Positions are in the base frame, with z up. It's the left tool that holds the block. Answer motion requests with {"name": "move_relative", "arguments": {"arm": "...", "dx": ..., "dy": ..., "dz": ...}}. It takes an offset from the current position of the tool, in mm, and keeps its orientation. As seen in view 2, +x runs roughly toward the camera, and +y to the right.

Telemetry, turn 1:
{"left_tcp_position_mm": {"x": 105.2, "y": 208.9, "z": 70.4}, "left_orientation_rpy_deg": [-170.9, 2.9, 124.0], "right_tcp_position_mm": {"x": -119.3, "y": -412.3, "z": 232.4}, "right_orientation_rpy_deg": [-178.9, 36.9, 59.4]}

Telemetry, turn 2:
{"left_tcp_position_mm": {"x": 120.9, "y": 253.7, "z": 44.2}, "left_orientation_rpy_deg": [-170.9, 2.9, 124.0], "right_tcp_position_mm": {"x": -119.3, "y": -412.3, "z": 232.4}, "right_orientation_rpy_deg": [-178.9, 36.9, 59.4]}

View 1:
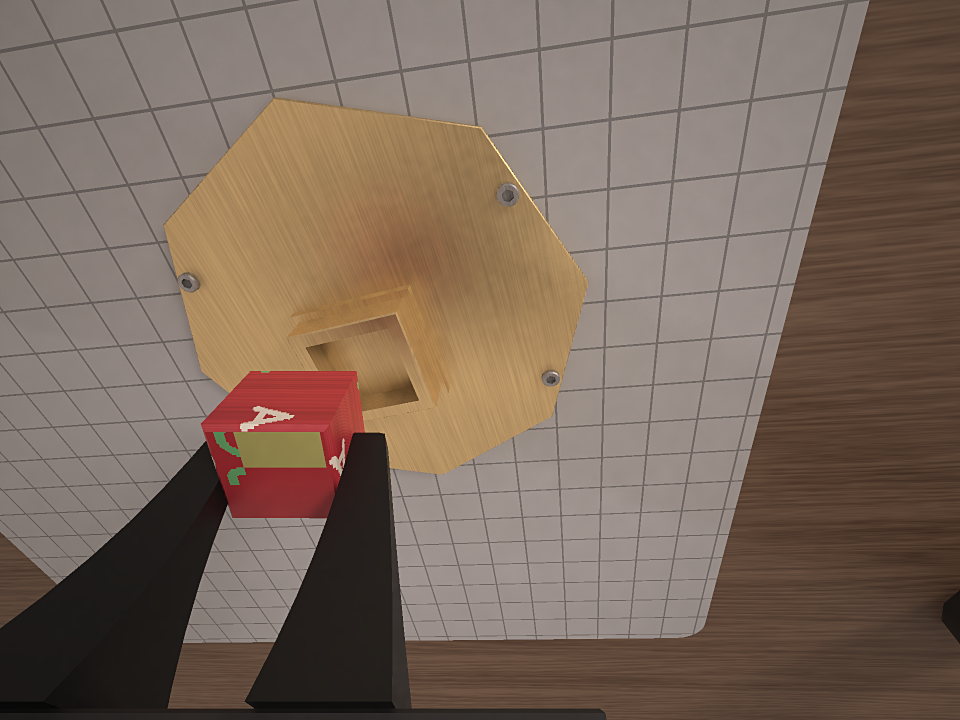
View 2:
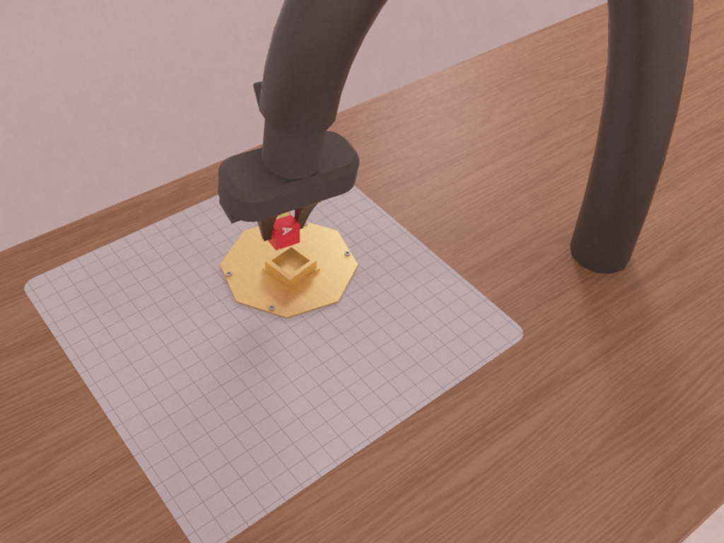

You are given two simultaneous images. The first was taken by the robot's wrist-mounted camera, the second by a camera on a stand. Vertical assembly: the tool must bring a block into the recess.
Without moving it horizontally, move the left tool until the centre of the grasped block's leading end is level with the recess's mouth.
{"name": "move_relative", "arguments": {"arm": "left", "dx": 0.0, "dy": 0.0, "dz": -22.1}}
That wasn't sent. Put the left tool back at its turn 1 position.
{"name": "move_relative", "arguments": {"arm": "left", "dx": -15.7, "dy": -44.8, "dz": 26.2}}
